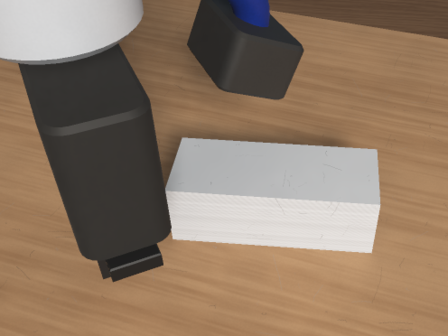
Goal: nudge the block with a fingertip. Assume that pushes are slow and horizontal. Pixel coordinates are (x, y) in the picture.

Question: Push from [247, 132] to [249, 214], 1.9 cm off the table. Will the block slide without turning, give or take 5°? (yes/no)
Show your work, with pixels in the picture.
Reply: In the picture, it goes mostly down.
The center of mass is at [275, 194]. Projected to the push's height, it's at [275, 188].
The push's line passes left of the center of mass.
Pushing down, left of the center of mass, turns it counterclockwise.
Answer: no
